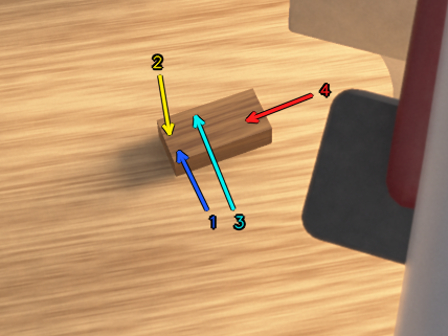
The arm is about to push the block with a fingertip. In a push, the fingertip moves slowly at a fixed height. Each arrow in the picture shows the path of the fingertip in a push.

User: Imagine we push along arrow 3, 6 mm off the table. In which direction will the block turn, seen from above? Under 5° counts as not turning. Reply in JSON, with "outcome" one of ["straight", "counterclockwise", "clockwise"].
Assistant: {"outcome": "clockwise"}
